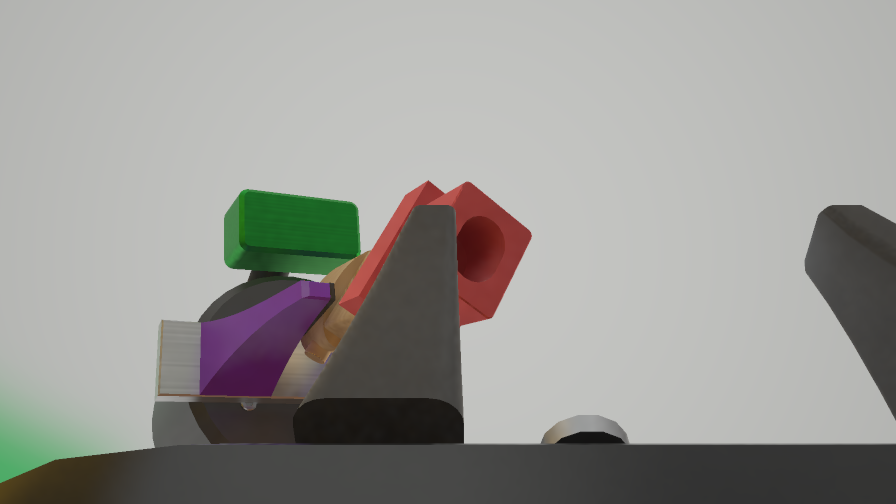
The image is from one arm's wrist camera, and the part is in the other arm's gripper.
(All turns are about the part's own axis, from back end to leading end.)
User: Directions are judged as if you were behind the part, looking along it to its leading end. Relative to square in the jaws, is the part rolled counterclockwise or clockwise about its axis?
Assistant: Counterclockwise

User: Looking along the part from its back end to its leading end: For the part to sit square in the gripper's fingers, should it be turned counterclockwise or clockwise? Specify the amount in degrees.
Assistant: Clockwise, 29.7 deg
